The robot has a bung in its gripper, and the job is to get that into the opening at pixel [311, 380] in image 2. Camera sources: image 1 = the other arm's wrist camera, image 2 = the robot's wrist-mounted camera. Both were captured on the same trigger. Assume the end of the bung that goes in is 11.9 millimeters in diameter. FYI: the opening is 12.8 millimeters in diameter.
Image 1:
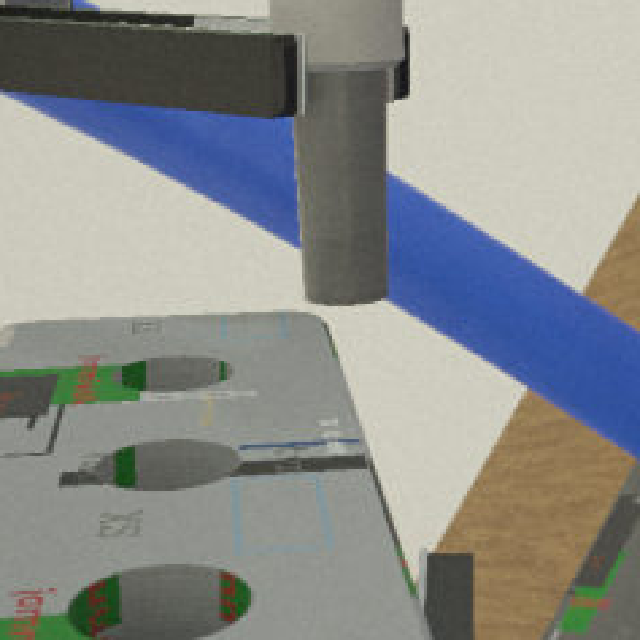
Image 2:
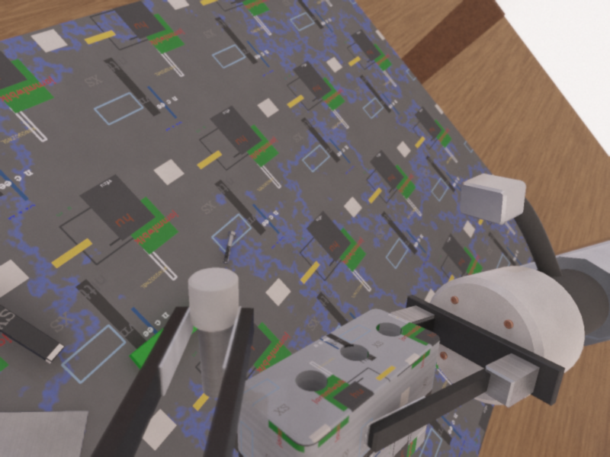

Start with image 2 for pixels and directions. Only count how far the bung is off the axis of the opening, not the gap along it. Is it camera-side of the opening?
Yes.
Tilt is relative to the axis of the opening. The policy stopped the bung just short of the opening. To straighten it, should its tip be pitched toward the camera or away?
Its tip should be pitched toward the camera.
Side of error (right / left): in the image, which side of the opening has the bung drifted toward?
Left
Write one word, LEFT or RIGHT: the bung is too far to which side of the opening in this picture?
LEFT
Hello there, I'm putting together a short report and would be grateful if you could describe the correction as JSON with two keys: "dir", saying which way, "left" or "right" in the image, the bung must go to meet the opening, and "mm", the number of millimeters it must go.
{"dir": "right", "mm": 36.0}
